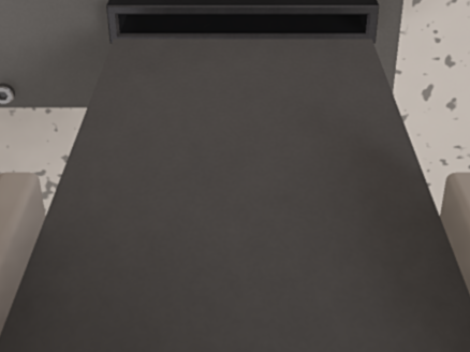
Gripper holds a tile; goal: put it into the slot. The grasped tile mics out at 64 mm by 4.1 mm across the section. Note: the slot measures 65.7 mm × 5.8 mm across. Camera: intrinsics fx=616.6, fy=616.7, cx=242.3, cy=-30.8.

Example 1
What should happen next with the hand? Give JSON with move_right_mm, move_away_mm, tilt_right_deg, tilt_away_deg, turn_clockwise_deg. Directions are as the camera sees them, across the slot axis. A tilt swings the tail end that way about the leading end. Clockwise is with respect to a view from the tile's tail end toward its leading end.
{"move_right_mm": 0.0, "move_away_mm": -0.3, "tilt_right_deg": 0, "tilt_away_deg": 0, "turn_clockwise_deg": 0}

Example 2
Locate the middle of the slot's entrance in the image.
[242, 25]

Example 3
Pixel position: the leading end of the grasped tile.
[242, 45]

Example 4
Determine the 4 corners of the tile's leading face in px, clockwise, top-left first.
[113, 38], [371, 38], [370, 52], [115, 52]

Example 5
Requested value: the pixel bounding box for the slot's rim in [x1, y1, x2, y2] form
[117, 15, 368, 34]

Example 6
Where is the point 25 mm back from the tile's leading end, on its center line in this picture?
[242, 105]

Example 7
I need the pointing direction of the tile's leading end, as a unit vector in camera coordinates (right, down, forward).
[0.00, -0.40, 0.92]

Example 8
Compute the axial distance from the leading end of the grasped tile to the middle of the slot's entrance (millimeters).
9.9

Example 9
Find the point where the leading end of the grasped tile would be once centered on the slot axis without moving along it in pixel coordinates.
[242, 44]

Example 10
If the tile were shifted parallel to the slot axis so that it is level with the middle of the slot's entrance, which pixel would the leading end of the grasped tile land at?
[242, 26]
